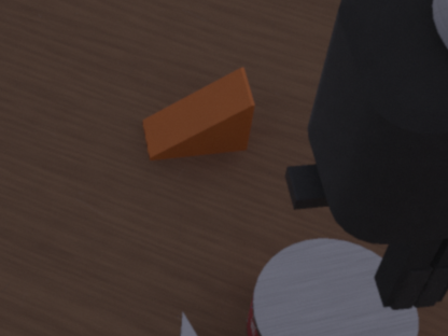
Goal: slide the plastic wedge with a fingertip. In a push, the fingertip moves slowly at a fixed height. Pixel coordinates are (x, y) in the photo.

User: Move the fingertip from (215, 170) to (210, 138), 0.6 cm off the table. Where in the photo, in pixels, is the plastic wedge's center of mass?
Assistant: (209, 119)

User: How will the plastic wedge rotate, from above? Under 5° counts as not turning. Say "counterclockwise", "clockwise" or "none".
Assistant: none
